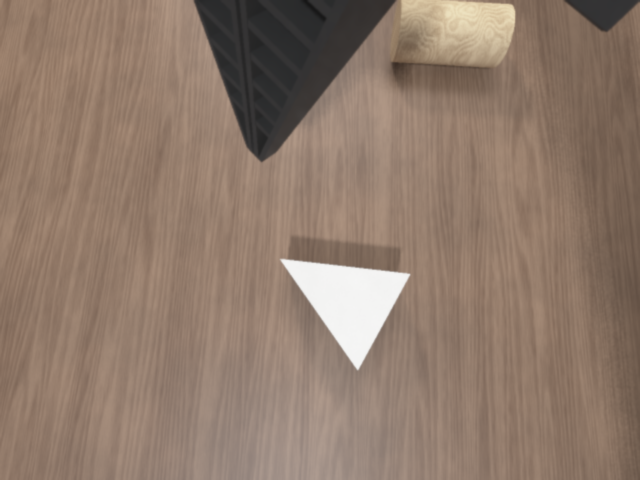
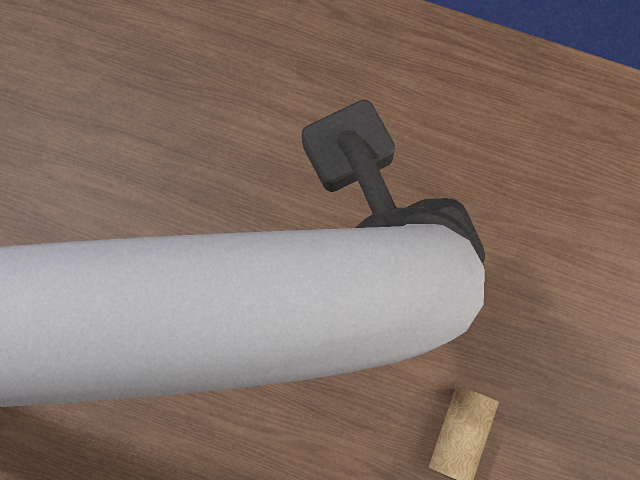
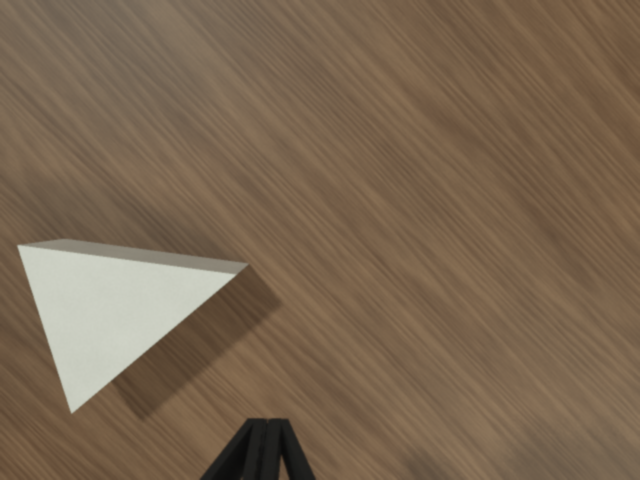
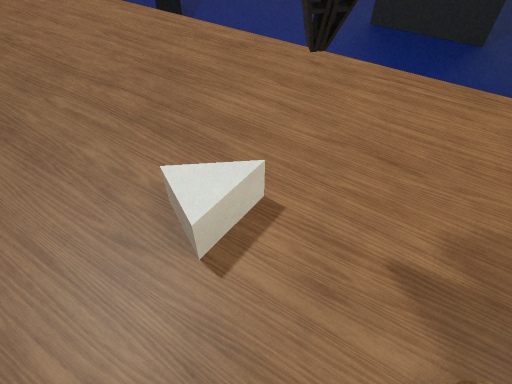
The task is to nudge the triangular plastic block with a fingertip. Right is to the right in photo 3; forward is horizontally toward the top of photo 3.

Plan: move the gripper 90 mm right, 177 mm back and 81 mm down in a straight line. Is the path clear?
Yes.
